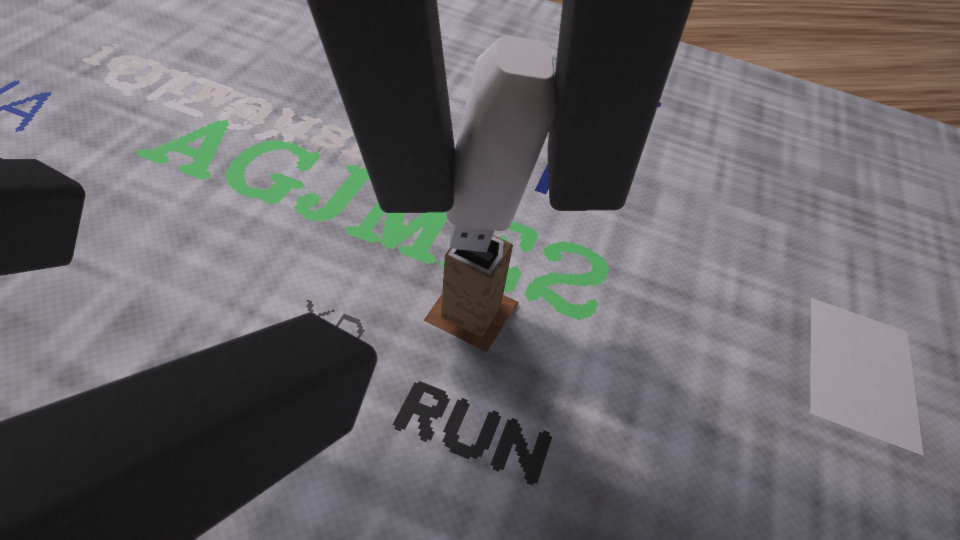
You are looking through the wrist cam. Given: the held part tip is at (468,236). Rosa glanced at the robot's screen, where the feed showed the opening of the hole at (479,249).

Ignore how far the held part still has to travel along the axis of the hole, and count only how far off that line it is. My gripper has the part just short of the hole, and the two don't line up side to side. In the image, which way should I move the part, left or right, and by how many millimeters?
Right, 2.8 mm

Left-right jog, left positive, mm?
-2.8 mm
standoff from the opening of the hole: 5.0 mm

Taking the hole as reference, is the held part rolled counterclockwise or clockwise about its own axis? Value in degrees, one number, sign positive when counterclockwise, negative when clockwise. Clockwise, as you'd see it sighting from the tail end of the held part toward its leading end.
28

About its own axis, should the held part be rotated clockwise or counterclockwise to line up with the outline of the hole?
clockwise
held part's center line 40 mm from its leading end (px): (510,103)

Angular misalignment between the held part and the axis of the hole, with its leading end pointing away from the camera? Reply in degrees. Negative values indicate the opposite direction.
3
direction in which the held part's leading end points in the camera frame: [-0.19, 0.51, 0.84]

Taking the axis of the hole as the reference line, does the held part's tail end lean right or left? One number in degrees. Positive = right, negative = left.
7

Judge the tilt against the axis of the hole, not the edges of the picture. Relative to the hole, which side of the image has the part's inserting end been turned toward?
Left
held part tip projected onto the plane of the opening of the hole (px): (466,250)
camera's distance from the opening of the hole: 15.0 cm
